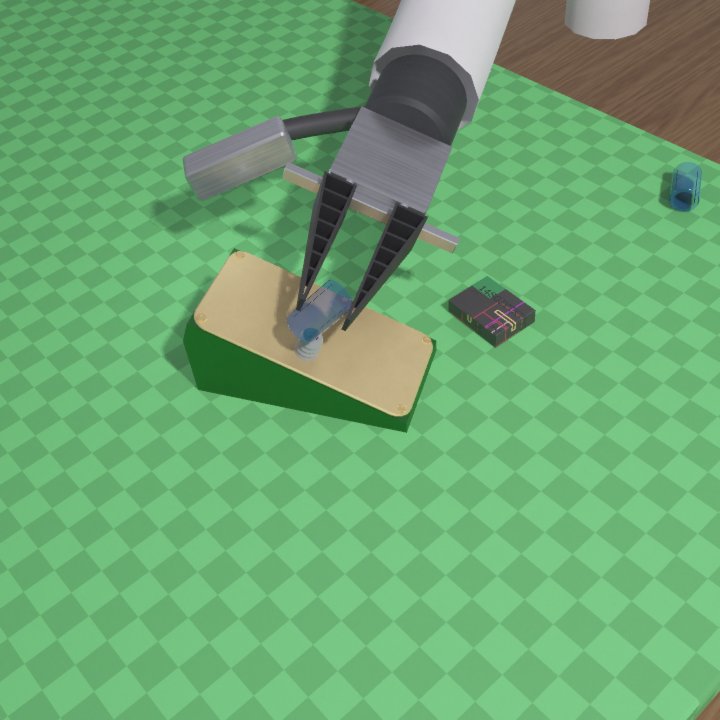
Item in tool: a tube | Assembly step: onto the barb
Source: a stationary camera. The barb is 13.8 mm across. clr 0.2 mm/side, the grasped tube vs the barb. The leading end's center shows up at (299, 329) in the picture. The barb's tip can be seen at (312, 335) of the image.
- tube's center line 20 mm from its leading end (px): (325, 307)
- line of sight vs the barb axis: 39°
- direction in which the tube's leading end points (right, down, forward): [-0.71, 0.57, 0.42]
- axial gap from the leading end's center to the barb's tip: 0.6 cm
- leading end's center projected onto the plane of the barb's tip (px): (296, 335)
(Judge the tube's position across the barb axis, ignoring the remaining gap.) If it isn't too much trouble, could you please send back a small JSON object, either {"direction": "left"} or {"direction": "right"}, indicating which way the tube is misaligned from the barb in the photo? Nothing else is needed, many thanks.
{"direction": "left"}
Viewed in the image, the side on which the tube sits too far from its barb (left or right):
Left
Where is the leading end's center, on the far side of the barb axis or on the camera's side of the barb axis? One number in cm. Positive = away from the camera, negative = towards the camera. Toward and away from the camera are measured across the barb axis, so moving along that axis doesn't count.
-0.4
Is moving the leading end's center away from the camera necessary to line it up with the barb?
yes
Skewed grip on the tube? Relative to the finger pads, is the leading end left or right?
left
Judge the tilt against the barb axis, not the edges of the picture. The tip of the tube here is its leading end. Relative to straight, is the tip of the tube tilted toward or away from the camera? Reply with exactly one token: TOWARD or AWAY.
TOWARD
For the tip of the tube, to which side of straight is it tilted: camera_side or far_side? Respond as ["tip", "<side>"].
["tip", "camera_side"]
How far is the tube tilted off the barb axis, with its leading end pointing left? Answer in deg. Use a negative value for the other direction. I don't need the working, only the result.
25
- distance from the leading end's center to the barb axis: 0.9 cm
